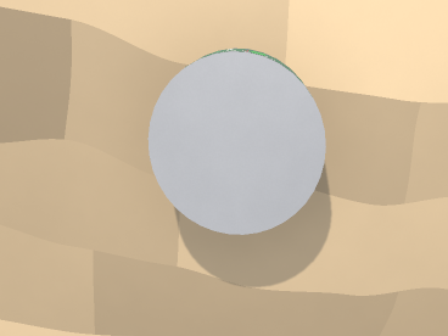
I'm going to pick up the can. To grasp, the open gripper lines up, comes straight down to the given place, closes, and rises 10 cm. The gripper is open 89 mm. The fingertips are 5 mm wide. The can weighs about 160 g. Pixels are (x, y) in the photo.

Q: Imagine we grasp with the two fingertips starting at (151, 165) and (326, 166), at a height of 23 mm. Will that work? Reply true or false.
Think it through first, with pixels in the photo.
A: Way in: clear.
The fingers overlap it by 12 mm from their tips.
Width at the pads: 82 mm
Once gripped, the pads press on it about 10° from head-on.
Weight: about 160 g
Center of mass: (238, 143), 10 mm horizontally from the middle of where it's gripped
The pads can hold that.
Answer: true
